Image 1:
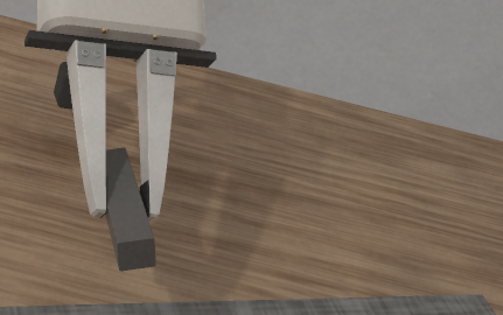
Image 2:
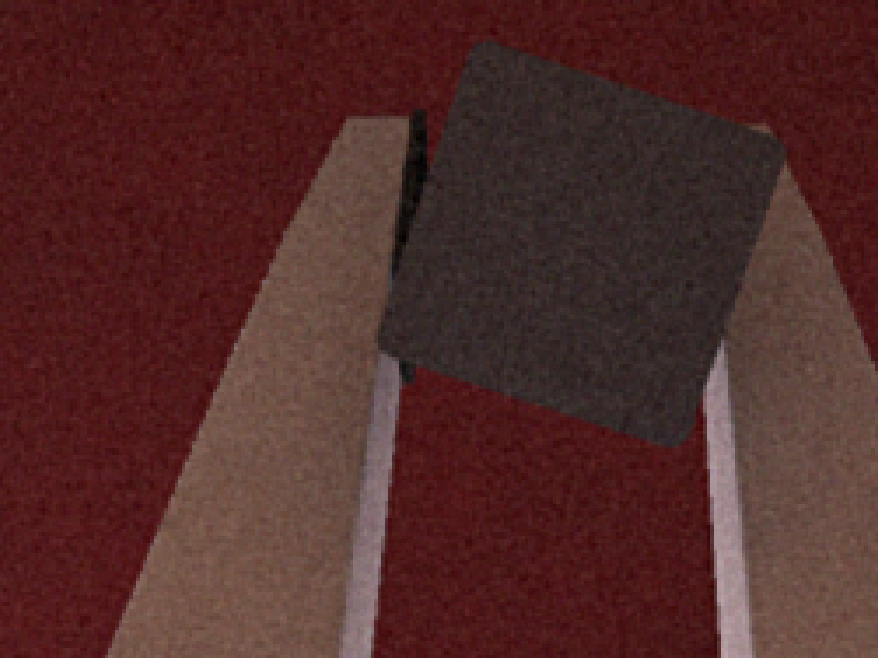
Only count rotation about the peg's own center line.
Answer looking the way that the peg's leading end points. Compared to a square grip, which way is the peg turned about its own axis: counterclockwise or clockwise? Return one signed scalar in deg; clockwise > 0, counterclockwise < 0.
17
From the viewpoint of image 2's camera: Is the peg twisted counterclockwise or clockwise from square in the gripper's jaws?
clockwise
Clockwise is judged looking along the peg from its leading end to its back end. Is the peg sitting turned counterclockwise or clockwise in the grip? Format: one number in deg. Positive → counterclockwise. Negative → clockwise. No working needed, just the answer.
17
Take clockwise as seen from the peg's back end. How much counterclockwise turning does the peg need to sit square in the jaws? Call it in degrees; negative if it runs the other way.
17
